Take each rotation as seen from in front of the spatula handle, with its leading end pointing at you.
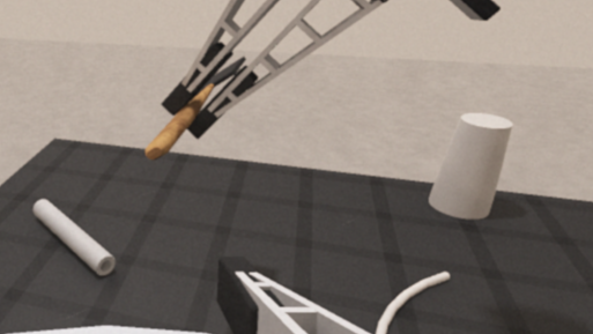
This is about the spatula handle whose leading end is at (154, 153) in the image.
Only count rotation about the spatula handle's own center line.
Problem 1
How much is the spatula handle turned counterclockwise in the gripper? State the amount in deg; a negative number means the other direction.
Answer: -14.6
